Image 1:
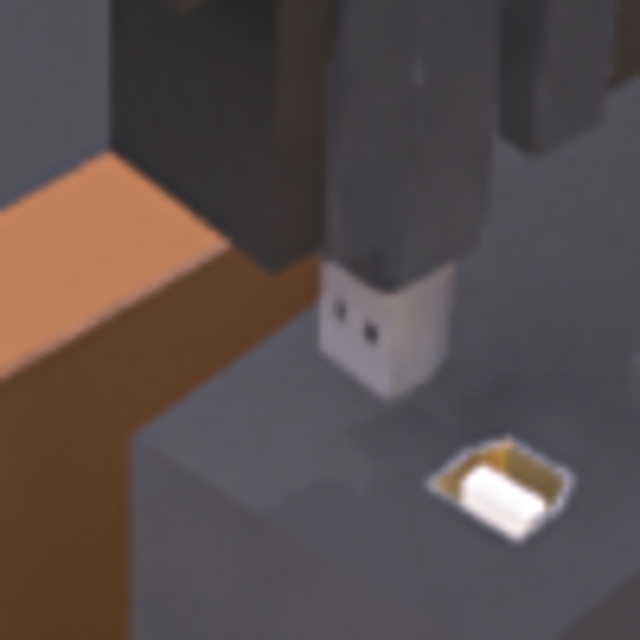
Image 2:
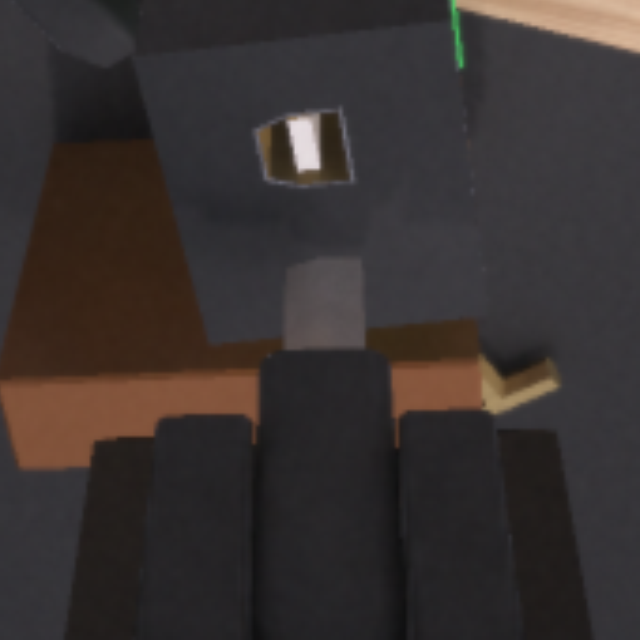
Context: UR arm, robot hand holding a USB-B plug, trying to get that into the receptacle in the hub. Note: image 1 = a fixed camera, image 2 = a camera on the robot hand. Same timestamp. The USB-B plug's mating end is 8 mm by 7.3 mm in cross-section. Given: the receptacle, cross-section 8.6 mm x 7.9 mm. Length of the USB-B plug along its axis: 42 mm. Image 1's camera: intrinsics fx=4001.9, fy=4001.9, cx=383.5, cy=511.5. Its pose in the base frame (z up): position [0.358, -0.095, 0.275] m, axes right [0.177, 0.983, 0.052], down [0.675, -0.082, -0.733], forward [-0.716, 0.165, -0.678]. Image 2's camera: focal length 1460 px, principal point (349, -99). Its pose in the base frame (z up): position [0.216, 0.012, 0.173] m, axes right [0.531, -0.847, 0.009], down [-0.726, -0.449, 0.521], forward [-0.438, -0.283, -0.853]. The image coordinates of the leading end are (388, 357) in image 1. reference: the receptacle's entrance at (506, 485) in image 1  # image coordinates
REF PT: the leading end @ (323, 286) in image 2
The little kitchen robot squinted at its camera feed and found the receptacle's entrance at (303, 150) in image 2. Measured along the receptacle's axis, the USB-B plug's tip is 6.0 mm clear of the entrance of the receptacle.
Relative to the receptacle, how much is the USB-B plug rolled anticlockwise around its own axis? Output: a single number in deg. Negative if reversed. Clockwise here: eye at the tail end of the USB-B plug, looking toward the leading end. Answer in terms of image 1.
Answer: -8
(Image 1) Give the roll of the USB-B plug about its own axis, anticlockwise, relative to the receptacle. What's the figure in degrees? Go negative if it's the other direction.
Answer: -8
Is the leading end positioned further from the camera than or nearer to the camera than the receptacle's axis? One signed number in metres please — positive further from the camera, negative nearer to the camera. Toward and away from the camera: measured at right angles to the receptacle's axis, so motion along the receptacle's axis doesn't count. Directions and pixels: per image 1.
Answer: 0.0070
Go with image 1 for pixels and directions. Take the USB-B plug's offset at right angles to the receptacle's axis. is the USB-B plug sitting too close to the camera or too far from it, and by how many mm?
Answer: too far from the camera, 7.0 mm
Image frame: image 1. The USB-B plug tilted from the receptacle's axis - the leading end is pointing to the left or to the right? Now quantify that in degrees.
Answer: Right, 1°
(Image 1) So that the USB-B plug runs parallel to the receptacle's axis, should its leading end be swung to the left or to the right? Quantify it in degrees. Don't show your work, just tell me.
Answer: Left, 1°
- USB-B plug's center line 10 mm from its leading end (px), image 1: (393, 259)
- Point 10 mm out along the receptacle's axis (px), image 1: (515, 388)
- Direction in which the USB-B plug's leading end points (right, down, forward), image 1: [-0.04, 0.72, 0.69]
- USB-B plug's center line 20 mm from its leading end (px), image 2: (326, 462)
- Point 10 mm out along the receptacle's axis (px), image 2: (301, 224)
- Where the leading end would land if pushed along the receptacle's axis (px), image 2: (324, 242)
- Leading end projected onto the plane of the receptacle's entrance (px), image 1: (384, 415)
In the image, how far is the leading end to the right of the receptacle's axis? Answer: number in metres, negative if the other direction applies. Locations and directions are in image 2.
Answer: 0.0022
